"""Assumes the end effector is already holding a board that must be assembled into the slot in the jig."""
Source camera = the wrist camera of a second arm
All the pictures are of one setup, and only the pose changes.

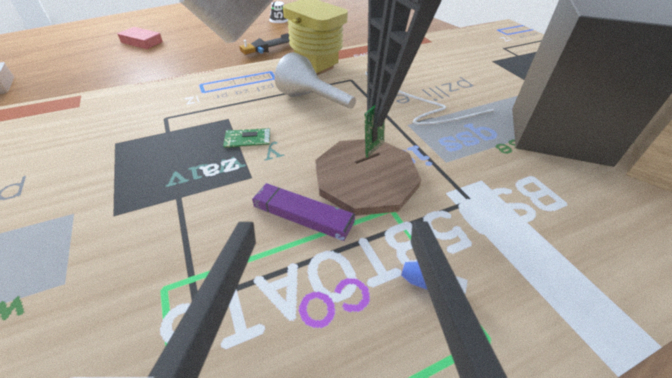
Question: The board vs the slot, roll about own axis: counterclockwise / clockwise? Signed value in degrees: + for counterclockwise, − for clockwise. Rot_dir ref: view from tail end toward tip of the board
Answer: 20
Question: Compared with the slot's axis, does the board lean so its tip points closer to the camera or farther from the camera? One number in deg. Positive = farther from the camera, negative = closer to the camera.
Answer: 1
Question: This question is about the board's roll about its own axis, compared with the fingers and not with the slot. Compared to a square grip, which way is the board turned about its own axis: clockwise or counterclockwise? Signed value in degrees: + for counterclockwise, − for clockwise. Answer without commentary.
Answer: 26
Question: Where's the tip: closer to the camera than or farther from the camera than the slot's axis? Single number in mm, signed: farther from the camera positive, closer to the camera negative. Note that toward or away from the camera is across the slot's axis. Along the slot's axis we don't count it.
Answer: -2

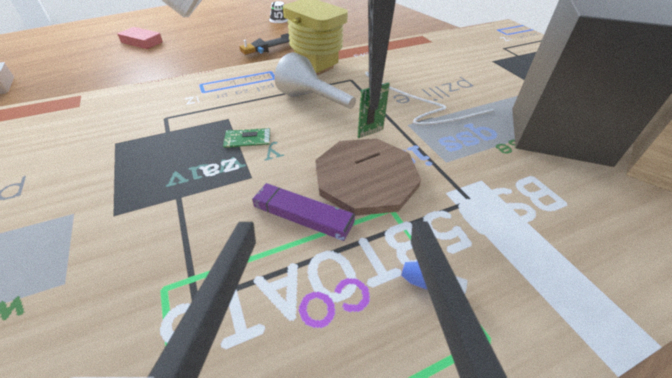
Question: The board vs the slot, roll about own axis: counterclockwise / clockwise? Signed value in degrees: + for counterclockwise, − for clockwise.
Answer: 0
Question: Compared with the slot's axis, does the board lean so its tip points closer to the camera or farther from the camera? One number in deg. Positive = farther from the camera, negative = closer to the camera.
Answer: 0
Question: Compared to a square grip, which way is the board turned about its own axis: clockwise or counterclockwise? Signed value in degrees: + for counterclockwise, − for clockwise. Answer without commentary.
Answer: 30
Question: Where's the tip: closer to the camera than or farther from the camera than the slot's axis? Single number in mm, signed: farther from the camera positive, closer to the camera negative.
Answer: 0

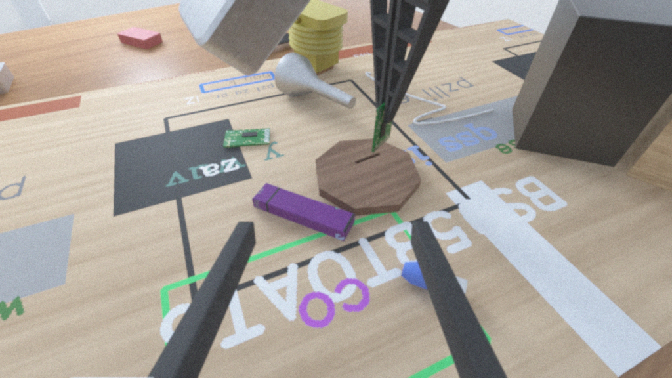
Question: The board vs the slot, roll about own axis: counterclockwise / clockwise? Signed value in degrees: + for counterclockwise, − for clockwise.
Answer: 21
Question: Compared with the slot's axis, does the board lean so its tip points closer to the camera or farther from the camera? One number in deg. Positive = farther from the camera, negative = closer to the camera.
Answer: 3
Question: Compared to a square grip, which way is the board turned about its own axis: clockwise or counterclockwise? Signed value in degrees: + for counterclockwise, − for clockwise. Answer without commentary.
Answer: 21

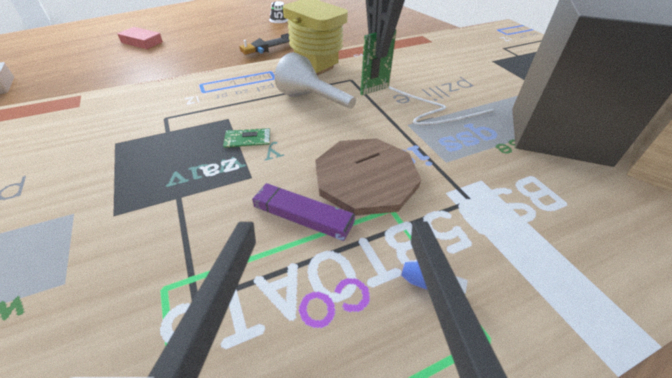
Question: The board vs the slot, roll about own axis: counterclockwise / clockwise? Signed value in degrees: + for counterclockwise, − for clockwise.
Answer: 0
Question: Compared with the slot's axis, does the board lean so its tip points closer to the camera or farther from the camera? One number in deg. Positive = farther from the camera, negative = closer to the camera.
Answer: 0
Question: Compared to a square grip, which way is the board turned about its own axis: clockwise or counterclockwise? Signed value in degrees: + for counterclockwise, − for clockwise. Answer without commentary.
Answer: 0
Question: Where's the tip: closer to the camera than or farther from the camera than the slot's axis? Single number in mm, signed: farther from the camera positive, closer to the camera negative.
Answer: 0

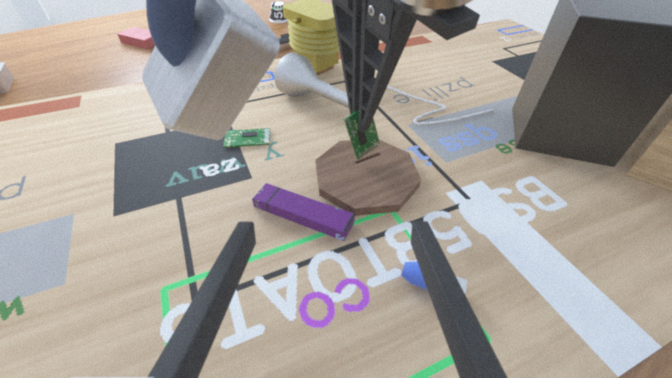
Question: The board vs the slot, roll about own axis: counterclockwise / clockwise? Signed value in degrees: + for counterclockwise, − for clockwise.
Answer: 3
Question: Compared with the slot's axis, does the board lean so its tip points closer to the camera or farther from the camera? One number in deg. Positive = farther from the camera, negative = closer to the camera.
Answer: 4
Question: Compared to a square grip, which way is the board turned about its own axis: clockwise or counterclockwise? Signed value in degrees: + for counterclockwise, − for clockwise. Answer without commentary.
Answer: 3
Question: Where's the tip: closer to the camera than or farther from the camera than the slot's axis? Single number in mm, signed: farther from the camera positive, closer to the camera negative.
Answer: 0

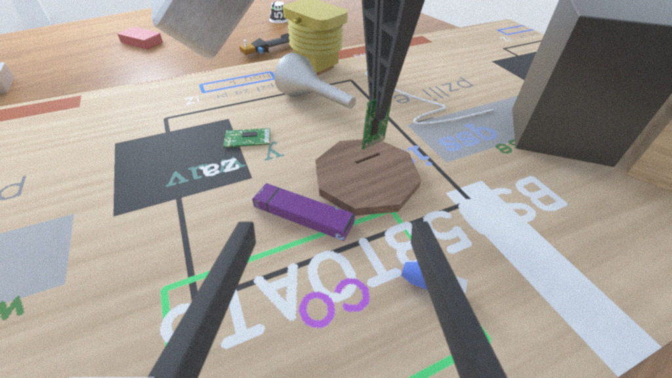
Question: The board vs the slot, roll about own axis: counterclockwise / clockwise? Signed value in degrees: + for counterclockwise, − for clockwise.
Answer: 8
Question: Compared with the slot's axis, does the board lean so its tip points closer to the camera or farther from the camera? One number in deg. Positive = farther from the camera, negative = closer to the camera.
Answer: -1
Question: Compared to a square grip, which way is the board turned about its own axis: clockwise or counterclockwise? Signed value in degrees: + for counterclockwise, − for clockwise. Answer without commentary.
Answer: 17
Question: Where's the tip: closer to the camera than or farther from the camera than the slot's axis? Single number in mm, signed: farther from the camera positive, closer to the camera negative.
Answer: -4

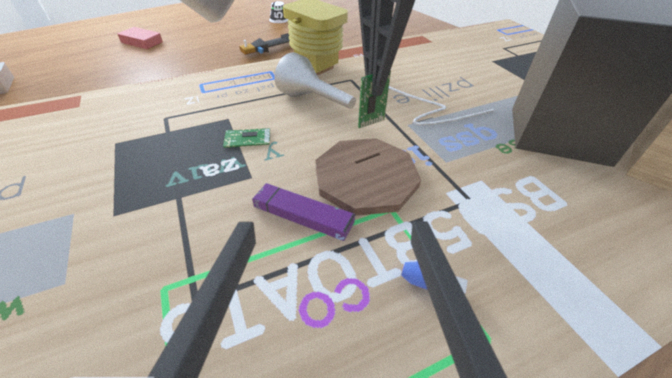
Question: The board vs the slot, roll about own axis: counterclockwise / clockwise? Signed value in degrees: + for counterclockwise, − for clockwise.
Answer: 0
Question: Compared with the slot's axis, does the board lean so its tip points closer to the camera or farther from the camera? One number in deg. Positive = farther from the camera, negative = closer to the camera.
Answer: 0
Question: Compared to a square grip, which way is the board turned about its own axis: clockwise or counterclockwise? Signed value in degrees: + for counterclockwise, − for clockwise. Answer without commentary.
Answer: 0
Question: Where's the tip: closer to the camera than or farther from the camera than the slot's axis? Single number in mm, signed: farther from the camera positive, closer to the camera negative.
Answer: 0

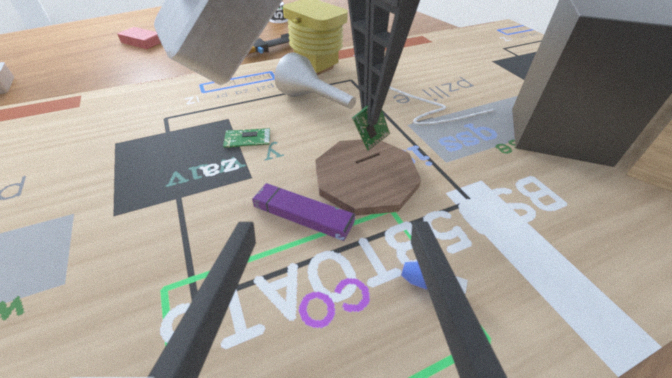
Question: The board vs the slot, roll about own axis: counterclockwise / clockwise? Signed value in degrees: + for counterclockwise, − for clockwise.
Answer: 0
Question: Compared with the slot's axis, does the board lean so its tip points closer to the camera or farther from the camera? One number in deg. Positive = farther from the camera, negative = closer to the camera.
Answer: 16
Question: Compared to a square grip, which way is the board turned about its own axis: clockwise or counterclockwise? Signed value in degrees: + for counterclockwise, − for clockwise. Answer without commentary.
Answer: 0
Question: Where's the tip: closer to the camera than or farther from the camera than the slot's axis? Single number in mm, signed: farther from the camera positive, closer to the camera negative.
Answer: 6
